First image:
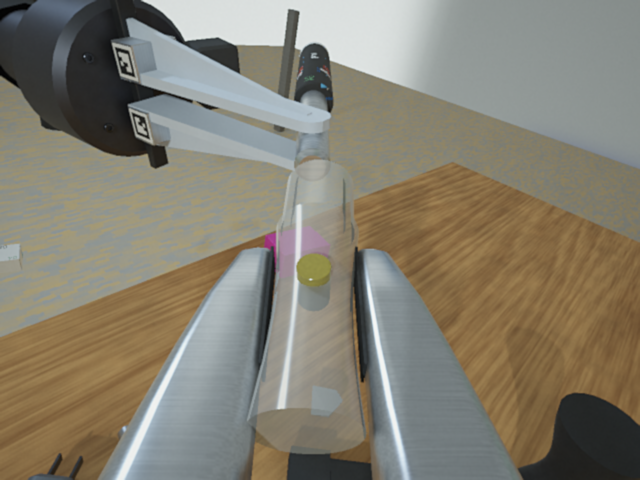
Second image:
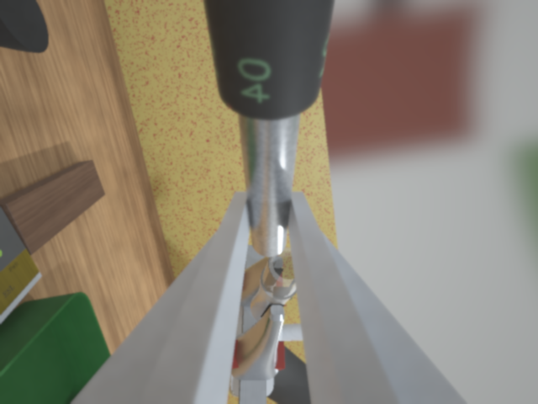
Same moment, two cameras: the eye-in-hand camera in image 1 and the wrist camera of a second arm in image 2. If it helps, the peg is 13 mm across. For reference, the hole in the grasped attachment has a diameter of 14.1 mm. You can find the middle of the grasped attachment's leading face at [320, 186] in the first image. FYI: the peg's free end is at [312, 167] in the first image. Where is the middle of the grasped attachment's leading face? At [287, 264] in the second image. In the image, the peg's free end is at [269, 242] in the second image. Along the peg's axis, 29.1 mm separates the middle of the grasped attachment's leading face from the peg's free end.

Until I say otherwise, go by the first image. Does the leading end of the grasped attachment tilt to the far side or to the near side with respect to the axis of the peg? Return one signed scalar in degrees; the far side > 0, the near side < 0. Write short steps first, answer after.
If it were straight, the grasped attachment would be seen about 29° from end-on
It's seen about 38° from end-on
Its back end leans 38 - 29 = 9° to the far side, so its leading end points to the near side
Answer: -9

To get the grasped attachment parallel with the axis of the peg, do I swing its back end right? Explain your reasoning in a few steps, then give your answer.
Leading end at [320, 186]
50 mm back along its center line: [310, 343]
If it were straight, that would be at [322, 318]
The difference has a component of 11.0 px left
At about 5.2 px/mm, that's 11.0 / 5.2 = 2.1 mm
Its back end leans asin(2.1 / 50) = 2° that way, so its leading end points right
Answer: yes

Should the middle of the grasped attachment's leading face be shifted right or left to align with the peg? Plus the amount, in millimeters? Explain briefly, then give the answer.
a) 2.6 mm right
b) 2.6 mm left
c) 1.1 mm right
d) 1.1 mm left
Leading end at [320, 186], peg at [312, 167]
Gap along the axis ≈ 29.1 mm
Pushed straight on, it lands at [320, 144]
Its miss has a component of 7.7 px right
Scale that way ≈ 2.91 px/mm
Offset = 7.7 / 2.91 = 2.6 mm
Answer: b

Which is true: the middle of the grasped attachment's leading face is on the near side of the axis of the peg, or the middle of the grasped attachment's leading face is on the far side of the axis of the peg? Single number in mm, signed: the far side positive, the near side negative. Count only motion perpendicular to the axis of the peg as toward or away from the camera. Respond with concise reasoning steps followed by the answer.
The first image: leading end at [320, 186], peg at [312, 167]
The second image: leading end at [287, 264], peg at [269, 242]
Let g be the gap along the axis, d the offset away from the first image's camera, and s the offset to the right in the first image
s ≈ 2.6 mm
In the first image it looks 5.2 mm out along the axis: 0.45 g + 0.89 d - 0.02 s = 5.2
In the second image it looks 8.8 mm across the axis (right is positive): -1.0 d = 8.8
Solving: g = 29.1 mm, d = -8.8 mm
Answer: -8.8

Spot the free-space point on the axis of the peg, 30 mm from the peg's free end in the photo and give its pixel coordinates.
[311, 214]

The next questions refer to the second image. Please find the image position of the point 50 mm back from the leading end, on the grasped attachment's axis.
[270, 298]

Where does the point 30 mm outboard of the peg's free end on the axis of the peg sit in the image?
[269, 270]

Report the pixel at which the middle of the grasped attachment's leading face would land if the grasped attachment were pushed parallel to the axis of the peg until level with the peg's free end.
[291, 236]

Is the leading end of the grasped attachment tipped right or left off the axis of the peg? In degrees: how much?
right, 9°

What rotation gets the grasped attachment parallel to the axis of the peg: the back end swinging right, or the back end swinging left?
right
